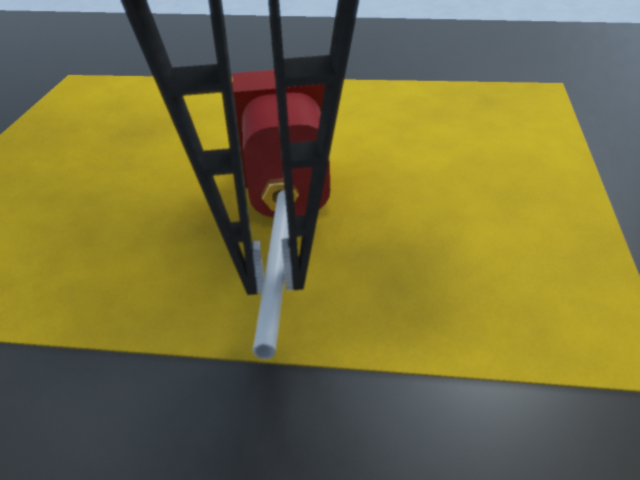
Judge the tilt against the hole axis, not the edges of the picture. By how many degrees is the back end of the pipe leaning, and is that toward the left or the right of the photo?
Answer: 8.2°, toward the left.
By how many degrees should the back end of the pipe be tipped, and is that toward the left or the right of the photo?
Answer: 8.2°, toward the right.
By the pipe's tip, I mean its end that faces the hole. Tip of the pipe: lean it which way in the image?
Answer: Left
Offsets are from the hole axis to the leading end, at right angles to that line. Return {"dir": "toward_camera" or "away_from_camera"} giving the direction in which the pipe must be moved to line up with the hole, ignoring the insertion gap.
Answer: {"dir": "away_from_camera"}
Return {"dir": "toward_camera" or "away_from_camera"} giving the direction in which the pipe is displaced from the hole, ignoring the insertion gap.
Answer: {"dir": "toward_camera"}
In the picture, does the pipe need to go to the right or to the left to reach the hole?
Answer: It needs to go to the left.
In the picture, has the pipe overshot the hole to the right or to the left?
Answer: It has overshot to the right.
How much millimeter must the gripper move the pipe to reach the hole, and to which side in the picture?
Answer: 2.1 mm to the left
